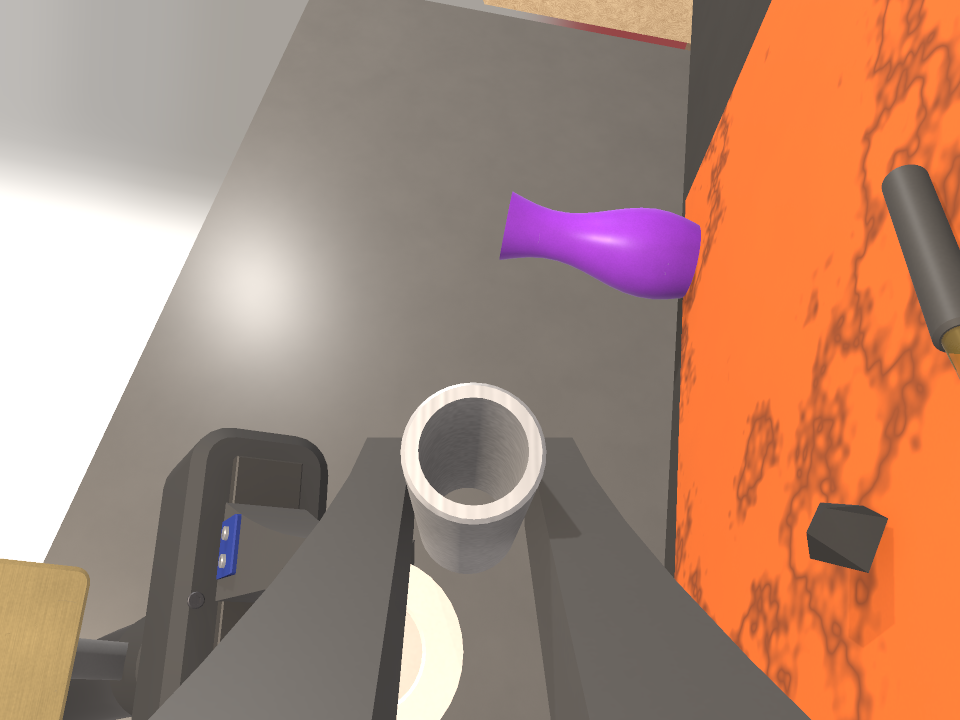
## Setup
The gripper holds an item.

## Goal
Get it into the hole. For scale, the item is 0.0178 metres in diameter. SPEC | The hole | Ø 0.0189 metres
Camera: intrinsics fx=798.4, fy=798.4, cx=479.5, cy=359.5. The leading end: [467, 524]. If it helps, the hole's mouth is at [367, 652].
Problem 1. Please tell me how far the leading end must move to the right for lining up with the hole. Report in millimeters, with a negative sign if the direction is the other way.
-17

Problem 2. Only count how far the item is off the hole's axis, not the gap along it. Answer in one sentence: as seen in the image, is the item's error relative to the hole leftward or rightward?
Its error is rightward.

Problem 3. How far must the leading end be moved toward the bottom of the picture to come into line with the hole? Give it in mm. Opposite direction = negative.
22

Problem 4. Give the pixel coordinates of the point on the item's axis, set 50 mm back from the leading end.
[473, 456]

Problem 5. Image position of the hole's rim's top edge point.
[370, 596]

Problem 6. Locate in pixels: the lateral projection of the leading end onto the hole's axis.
[367, 652]

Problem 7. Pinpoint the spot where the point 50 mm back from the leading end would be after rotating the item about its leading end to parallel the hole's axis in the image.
[473, 456]

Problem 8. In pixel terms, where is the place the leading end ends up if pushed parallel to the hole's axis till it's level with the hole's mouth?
[467, 524]
